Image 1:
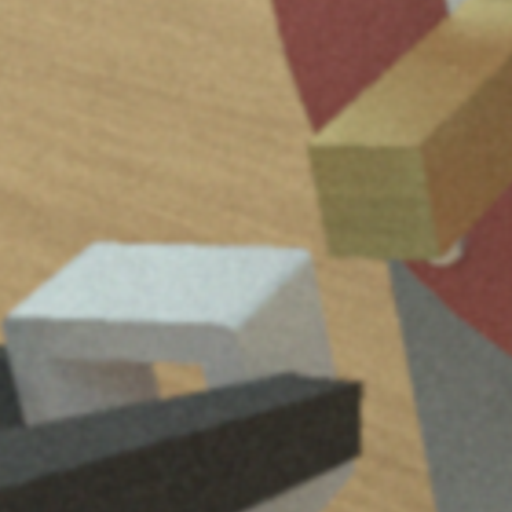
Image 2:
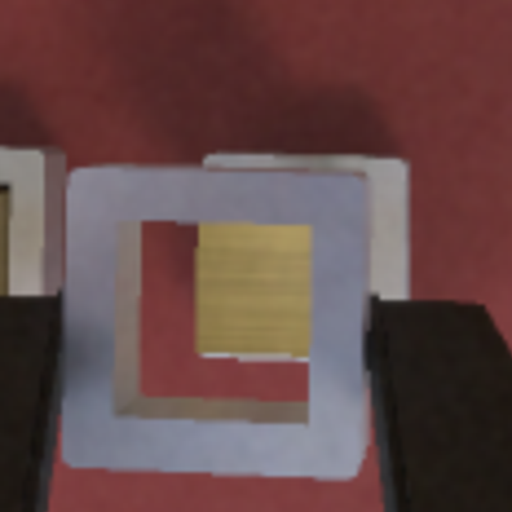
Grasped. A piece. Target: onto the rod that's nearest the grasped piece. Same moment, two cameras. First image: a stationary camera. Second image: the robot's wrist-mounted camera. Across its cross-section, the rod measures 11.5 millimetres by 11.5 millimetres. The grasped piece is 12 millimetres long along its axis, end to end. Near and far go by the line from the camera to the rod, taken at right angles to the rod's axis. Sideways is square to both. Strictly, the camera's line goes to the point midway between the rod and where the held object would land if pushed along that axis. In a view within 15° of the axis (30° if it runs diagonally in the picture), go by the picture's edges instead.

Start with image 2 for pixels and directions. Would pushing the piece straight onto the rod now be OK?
Yes. It's lined up and straight, so guide it straight on.
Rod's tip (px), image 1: [373, 202]
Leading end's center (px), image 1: [223, 358]
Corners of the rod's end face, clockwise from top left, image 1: [305, 144], [419, 145], [440, 260], [329, 257]
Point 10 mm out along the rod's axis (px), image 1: [321, 254]
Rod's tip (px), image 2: [263, 287]
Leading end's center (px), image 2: [230, 306]
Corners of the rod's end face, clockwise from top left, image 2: [198, 217], [332, 221], [329, 357], [195, 352]
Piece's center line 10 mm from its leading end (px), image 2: [215, 318]
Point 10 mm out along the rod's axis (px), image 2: [251, 296]
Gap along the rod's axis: 0.0268 m
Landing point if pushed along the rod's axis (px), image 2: [265, 280]
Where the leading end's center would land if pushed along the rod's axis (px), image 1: [372, 208]
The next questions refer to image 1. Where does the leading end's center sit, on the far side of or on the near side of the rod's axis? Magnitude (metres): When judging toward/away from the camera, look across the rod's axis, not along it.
0.0005 m to the far side
